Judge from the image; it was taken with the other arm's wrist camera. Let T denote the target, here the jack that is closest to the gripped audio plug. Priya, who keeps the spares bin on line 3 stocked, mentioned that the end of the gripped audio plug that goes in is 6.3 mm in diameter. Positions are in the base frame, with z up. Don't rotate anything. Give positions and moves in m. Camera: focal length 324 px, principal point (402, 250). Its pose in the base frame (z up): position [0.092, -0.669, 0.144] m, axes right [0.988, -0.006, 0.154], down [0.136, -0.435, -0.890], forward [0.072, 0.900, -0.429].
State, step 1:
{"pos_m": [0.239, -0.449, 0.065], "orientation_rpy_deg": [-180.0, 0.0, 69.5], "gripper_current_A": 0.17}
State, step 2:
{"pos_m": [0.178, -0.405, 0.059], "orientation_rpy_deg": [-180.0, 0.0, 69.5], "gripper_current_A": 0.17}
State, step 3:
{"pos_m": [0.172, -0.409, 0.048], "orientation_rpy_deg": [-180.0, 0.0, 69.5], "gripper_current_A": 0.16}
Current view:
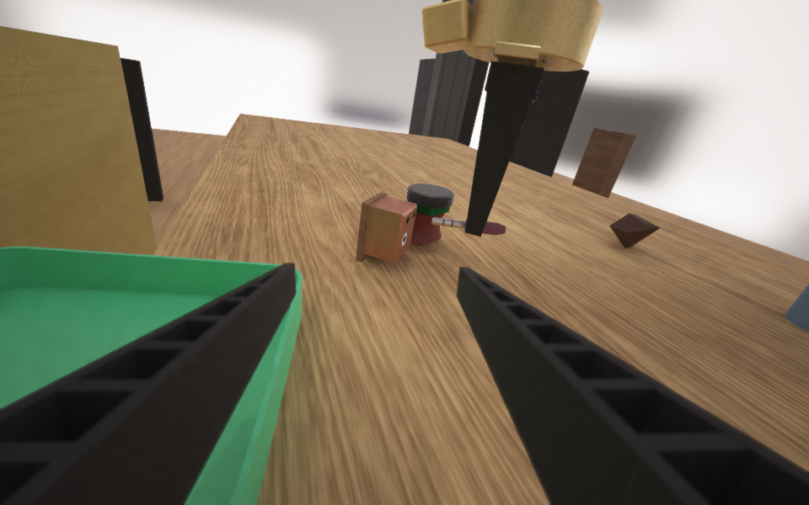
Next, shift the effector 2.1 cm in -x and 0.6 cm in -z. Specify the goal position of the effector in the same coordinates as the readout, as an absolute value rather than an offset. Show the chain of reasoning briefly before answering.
Now at [0.172, -0.409, 0.048]
Move by [-0.021, 0.000, -0.006]
x: 0.172 - 0.021 = 0.151
y: -0.409 + 0.000 = -0.409
z: 0.048 - 0.006 = 0.042
Answer: [0.151, -0.409, 0.042]
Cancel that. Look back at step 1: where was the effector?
[0.239, -0.449, 0.065]
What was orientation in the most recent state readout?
[-180.0, 0.0, 69.5]
